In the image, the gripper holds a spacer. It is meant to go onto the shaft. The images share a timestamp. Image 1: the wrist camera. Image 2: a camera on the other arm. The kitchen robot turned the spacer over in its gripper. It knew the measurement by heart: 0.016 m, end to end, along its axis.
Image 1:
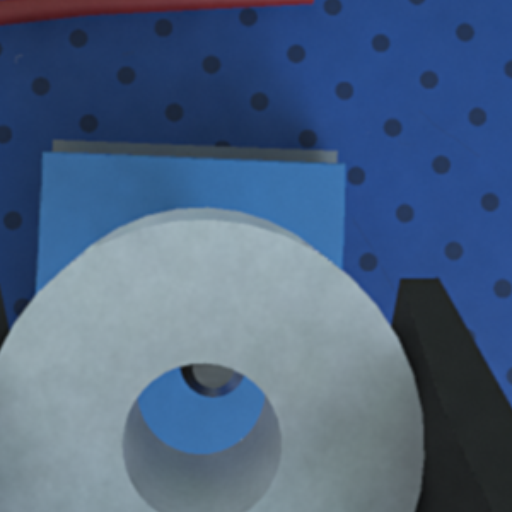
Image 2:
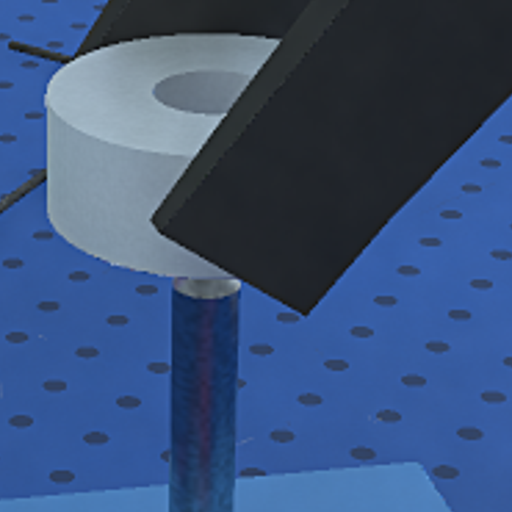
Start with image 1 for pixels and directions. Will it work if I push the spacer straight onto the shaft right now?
Yes. It's lined up and straight, so push it straight on.
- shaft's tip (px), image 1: [213, 366]
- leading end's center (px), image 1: [201, 388]
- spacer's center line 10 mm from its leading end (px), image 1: [201, 419]
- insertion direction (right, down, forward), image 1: [-0.01, 0.05, 1.00]
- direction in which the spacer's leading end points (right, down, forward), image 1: [-0.01, 0.05, 1.00]
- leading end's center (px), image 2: [209, 209]
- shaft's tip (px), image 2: [206, 271]
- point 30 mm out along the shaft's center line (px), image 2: [211, 59]
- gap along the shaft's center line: 9.7 mm
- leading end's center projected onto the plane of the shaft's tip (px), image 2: [207, 276]
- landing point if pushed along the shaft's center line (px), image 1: [200, 364]
